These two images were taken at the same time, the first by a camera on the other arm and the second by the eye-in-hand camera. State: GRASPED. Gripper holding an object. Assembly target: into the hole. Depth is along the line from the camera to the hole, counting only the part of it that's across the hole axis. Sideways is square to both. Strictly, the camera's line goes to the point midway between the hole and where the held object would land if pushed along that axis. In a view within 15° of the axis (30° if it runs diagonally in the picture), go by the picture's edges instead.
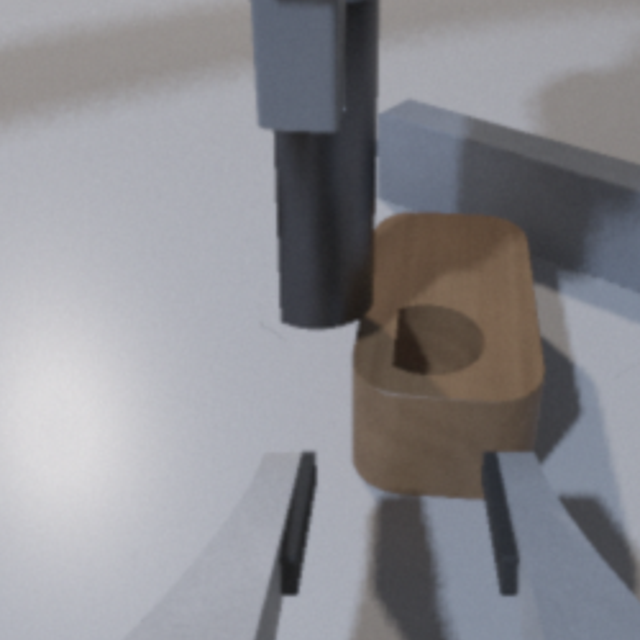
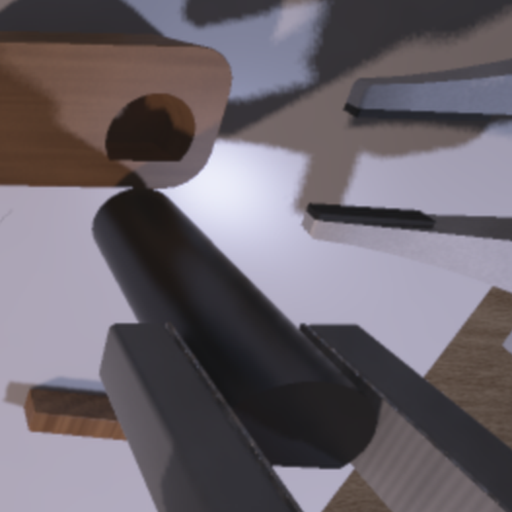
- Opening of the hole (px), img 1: [428, 337]
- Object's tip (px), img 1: [319, 298]
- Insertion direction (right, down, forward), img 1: [-0.03, 0.88, 0.48]
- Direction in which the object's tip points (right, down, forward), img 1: [-0.03, 0.90, 0.43]
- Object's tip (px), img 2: [134, 224]
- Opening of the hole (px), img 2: [149, 137]
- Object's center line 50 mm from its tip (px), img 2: [232, 357]
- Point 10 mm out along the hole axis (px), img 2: [167, 149]
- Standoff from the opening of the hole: 6.9 mm
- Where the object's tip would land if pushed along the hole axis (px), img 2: [124, 213]
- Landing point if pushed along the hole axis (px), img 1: [319, 324]

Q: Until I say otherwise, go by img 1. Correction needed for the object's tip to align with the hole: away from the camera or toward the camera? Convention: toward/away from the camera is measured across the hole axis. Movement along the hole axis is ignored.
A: Toward

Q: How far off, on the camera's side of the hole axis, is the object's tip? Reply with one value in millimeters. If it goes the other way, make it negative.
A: -4.2

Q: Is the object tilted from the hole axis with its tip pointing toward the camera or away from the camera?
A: Toward

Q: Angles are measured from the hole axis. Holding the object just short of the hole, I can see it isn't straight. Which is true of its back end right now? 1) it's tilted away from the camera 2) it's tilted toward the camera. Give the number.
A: 1

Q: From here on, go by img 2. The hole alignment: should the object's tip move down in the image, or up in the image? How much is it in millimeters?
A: Up, 20.1 mm

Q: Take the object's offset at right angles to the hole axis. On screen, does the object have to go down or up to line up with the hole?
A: Up
